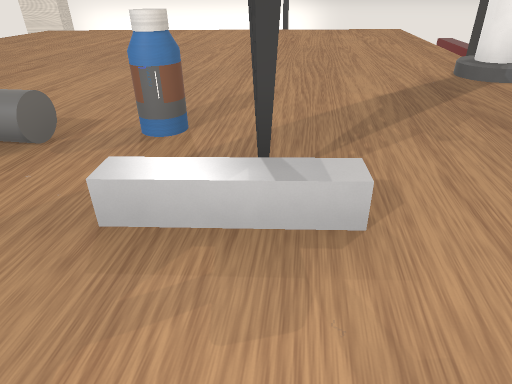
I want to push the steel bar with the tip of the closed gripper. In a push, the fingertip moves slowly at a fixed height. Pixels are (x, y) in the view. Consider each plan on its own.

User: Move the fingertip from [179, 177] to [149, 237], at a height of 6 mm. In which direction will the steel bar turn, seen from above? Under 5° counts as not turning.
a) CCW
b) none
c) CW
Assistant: a

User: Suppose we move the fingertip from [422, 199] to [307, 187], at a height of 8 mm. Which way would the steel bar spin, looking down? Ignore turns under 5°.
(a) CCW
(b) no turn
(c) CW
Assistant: a

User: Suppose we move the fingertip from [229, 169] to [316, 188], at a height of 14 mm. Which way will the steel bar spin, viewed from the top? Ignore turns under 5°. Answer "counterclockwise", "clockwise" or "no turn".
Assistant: clockwise

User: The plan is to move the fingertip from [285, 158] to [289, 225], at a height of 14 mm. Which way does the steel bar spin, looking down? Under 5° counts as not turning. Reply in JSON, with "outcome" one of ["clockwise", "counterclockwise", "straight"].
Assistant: {"outcome": "clockwise"}

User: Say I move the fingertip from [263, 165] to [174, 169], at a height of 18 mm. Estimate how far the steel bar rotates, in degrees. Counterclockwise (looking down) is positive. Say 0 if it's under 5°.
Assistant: 0
